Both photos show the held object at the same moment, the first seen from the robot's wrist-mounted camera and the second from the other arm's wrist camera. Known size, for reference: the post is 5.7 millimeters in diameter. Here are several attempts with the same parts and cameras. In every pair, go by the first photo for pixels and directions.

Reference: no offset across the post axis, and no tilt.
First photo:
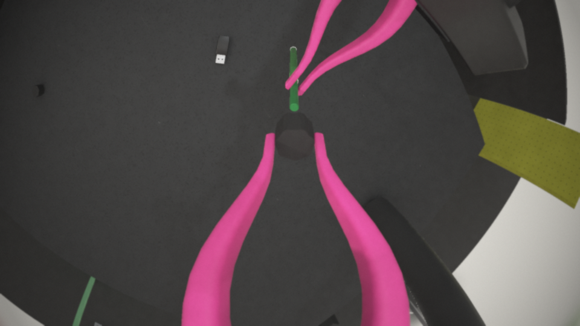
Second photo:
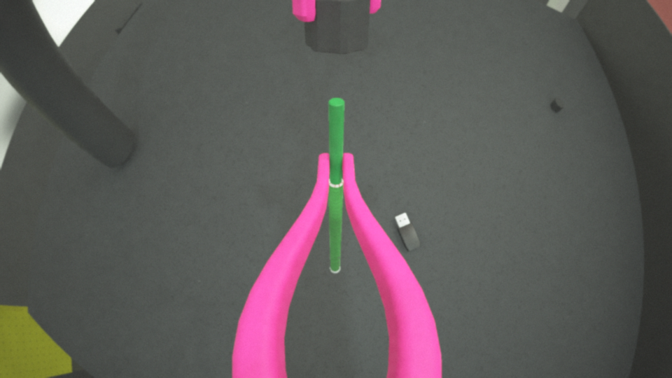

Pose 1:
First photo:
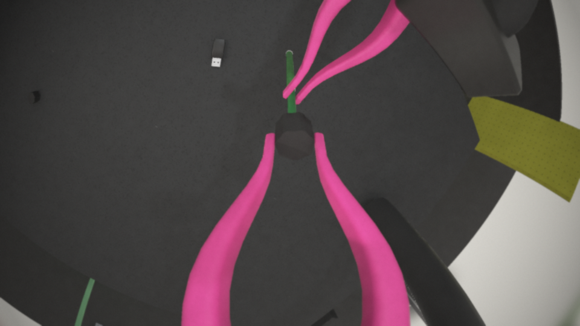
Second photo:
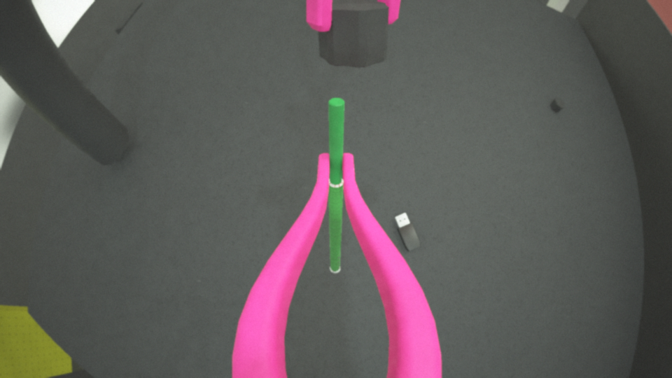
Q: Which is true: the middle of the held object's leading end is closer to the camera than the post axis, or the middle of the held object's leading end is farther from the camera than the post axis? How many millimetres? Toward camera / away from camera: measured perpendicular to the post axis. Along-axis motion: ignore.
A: closer, 8.4 mm

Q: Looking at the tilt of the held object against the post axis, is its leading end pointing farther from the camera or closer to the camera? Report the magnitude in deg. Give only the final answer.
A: closer, 2°
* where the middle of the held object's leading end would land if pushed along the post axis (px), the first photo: (292, 107)
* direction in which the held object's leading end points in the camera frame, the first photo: [-0.05, -0.70, 0.71]
